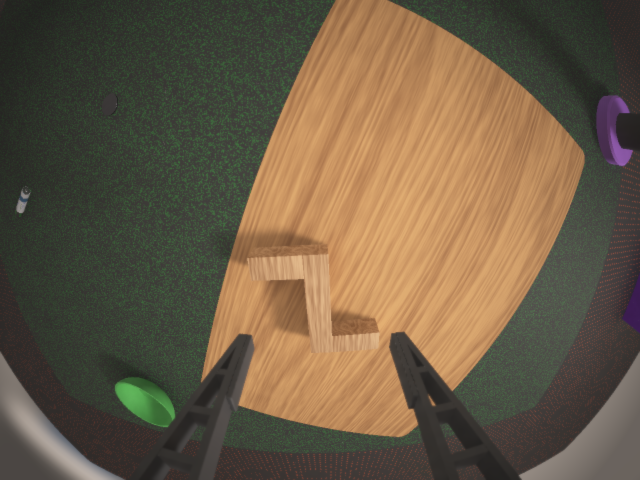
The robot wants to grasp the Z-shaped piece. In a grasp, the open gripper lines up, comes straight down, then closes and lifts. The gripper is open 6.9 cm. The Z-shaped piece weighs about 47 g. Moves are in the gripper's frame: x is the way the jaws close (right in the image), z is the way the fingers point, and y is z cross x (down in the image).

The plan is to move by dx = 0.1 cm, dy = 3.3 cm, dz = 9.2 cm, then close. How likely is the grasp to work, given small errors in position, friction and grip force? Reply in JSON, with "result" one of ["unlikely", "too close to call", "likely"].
{"result": "likely"}

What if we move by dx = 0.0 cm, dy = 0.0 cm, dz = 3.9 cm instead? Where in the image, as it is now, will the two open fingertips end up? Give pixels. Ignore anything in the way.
[266, 301] and [376, 300]

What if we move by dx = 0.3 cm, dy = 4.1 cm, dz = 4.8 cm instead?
[279, 341] and [372, 339]

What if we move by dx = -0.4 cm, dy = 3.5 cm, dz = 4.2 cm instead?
[266, 340] and [365, 340]

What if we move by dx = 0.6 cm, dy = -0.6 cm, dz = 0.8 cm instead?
[266, 322] and [398, 320]

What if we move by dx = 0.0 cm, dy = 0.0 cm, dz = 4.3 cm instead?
[267, 298] and [374, 297]

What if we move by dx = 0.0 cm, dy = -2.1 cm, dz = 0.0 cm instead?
[247, 307] and [395, 305]

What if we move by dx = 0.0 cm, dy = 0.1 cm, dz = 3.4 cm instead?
[265, 307] and [377, 305]

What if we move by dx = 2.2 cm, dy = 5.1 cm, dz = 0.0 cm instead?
[301, 402] and [411, 395]
